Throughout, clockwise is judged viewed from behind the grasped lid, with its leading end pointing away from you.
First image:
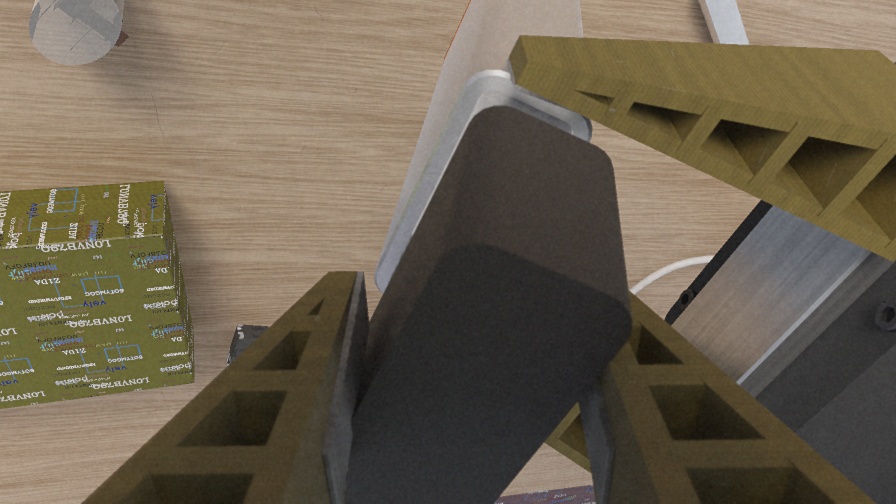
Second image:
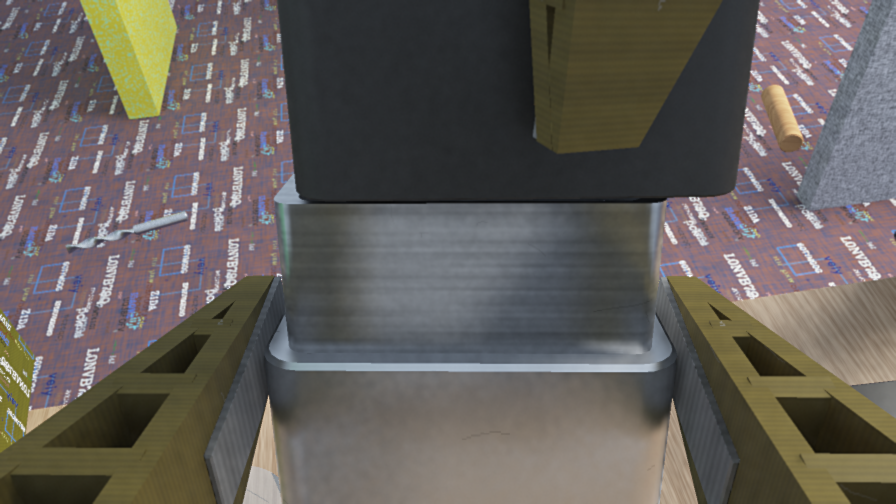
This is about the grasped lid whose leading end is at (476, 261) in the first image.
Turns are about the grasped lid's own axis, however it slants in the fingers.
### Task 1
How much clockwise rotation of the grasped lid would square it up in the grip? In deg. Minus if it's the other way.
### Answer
-25
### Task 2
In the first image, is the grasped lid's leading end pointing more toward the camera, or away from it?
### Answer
away
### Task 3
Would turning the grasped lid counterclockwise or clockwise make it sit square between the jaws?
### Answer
counterclockwise
